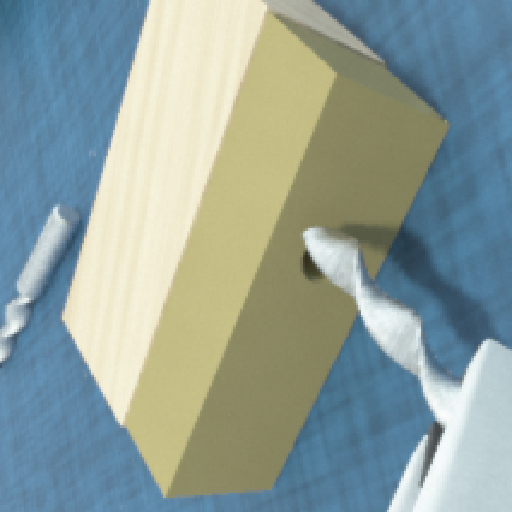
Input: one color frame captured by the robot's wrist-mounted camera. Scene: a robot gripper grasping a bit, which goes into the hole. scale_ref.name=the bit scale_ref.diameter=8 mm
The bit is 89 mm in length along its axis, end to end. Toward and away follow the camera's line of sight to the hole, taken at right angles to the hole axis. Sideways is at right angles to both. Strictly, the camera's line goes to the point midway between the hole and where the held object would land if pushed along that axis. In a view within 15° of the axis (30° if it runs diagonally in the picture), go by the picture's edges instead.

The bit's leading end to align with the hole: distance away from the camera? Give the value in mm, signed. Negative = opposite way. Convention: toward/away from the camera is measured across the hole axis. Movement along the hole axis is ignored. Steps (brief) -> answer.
Leading end at [324, 236], hole at [327, 259]
Gap along the axis ≈ 3.9 mm
Pushed straight in, it lands at [313, 224]
Its miss has a component of 35.6 px toward the camera
Scale that way ≈ 4.51 px/mm
Offset = 35.6 / 4.51 = 7.9 mm
So: 7.9
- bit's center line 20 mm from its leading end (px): [380, 306]
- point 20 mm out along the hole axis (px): [383, 323]
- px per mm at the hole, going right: 5.4
